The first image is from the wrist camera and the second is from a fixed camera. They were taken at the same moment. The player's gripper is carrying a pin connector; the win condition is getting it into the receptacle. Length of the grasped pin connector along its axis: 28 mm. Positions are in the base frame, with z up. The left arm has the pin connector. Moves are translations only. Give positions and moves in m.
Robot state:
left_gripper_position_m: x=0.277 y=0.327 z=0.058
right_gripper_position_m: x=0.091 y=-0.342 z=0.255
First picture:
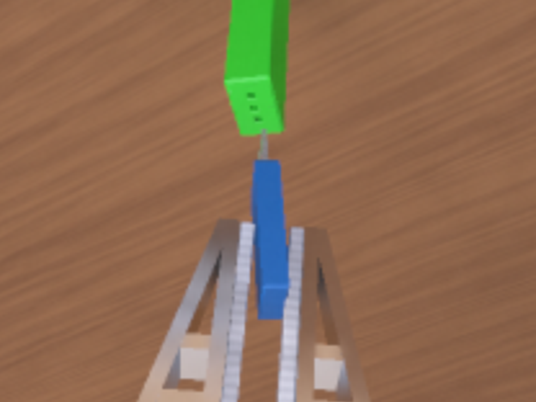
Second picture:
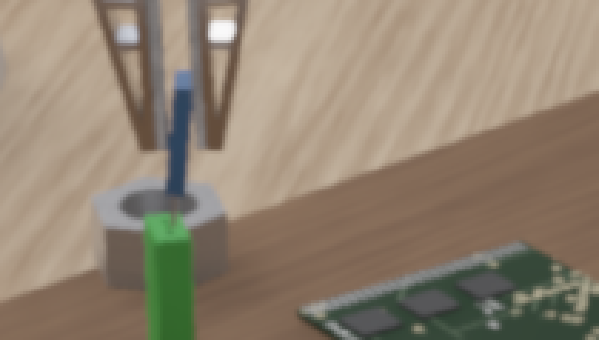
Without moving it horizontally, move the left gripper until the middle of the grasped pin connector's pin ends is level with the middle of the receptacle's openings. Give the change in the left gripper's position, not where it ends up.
x=0.000 y=0.000 z=-0.003

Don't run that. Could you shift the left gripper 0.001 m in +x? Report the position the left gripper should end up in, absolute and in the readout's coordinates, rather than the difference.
x=0.278 y=0.327 z=0.058
